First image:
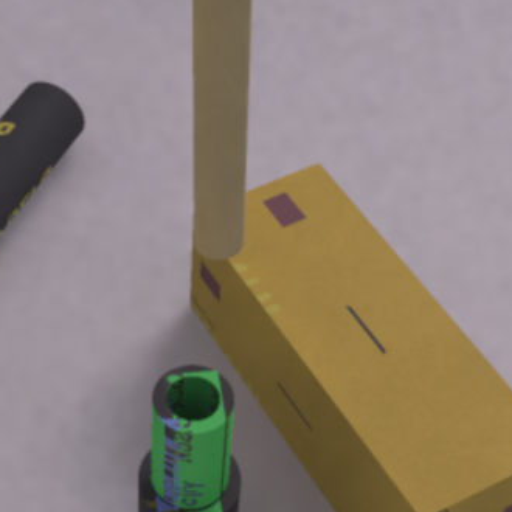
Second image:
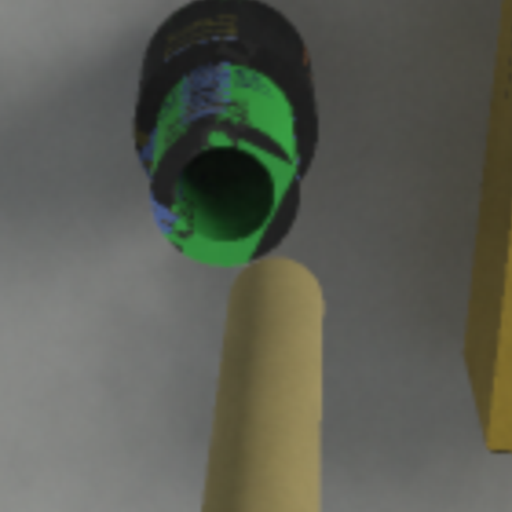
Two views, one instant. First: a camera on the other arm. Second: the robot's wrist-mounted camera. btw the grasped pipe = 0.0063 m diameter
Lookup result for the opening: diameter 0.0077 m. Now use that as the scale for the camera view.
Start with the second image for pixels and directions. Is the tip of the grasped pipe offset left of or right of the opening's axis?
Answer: right
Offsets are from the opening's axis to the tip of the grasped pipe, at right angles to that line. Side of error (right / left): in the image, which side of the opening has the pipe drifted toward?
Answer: Right
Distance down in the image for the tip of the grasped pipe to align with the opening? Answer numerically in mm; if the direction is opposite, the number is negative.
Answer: 0.8
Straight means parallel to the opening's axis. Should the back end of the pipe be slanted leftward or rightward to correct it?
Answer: It should be slanted rightward.
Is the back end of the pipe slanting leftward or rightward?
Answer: It slants leftward.
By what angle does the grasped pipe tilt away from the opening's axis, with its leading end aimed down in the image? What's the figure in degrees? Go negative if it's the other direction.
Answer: 0
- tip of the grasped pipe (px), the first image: [218, 240]
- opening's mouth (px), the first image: [193, 398]
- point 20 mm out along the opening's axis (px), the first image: [197, 310]
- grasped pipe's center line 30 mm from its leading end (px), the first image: [221, 66]
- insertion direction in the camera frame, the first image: [0.02, 0.67, 0.74]
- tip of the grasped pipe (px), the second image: [275, 302]
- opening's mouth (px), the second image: [225, 194]
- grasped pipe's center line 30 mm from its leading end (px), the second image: [264, 459]
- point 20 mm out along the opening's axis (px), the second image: [224, 267]
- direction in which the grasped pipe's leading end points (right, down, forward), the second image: [0.02, -0.20, 0.98]
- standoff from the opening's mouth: 30.9 mm
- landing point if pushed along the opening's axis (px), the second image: [270, 184]
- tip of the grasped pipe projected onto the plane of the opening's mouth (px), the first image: [210, 383]
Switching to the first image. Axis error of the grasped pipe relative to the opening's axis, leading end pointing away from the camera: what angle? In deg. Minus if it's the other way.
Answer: 1
